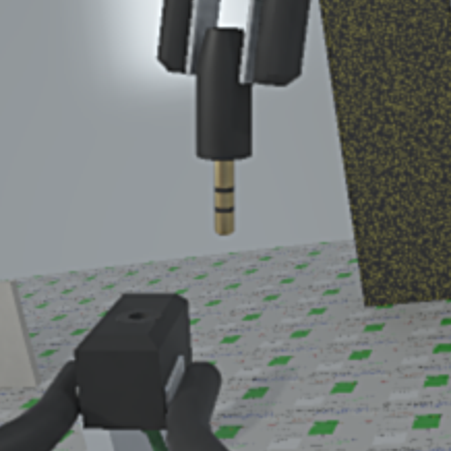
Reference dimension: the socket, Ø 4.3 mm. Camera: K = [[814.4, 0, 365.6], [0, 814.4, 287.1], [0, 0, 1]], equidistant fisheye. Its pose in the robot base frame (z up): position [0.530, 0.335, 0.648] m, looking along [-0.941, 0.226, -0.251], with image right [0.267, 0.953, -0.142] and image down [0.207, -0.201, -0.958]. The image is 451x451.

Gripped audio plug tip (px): (224, 233)
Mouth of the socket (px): (138, 316)
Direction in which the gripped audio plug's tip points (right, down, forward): [-0.05, 0.93, 0.37]
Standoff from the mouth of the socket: 17 mm
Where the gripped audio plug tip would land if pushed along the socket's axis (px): (229, 324)
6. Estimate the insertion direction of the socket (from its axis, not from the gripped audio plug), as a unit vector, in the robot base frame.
[-0.05, -0.13, -0.99]
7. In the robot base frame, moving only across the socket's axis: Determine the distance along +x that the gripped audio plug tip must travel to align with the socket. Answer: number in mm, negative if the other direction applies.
-10
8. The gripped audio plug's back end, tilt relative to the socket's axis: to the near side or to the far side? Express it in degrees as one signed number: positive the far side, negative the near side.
-7
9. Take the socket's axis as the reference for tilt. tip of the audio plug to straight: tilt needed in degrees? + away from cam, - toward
-7°
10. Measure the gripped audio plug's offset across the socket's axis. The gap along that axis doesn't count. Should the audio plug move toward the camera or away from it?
away
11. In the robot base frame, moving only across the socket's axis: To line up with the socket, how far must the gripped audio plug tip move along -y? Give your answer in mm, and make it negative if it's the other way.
16
